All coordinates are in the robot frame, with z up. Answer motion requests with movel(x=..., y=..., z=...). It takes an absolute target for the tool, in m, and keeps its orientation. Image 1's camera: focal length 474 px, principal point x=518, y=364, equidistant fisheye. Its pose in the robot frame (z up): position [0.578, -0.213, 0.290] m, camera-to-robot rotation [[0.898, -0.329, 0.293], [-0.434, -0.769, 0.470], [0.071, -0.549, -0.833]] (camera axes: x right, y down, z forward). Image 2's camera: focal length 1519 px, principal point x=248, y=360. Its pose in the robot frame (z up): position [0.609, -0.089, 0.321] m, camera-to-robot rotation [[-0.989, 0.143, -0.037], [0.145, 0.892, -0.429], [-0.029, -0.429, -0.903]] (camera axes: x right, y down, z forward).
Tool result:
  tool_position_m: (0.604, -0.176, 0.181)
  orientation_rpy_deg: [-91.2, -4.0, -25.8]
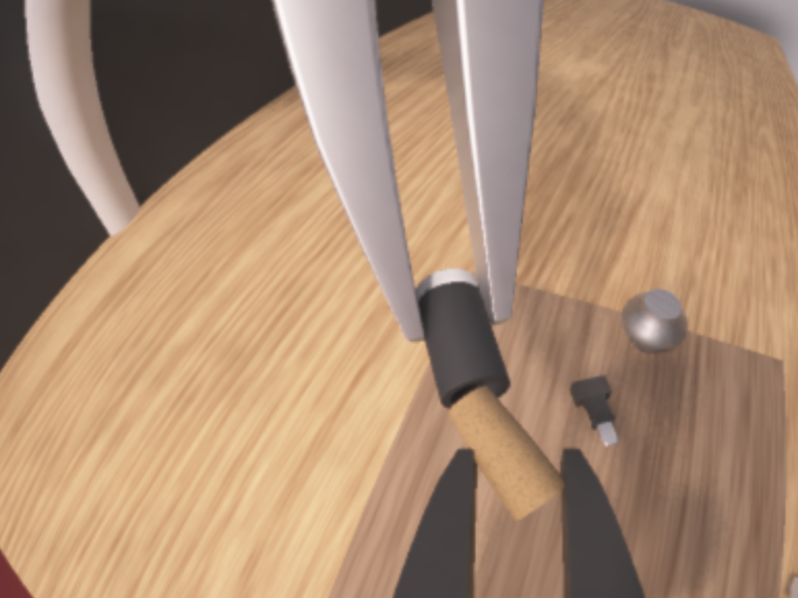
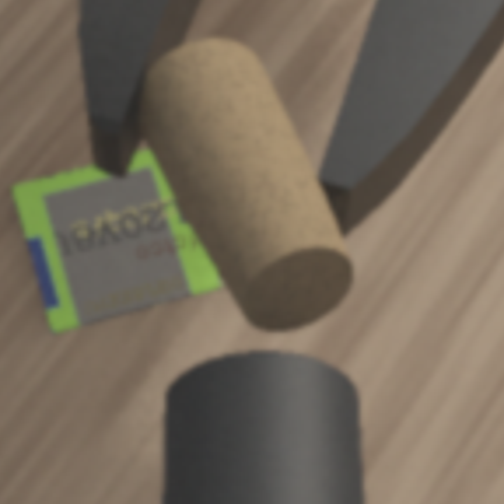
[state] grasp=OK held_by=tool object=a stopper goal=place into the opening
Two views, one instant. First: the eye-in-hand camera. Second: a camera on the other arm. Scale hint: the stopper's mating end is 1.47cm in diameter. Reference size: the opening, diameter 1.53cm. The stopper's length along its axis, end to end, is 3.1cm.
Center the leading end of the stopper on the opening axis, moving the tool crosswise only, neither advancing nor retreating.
movel(x=0.608, y=-0.175, z=0.170)
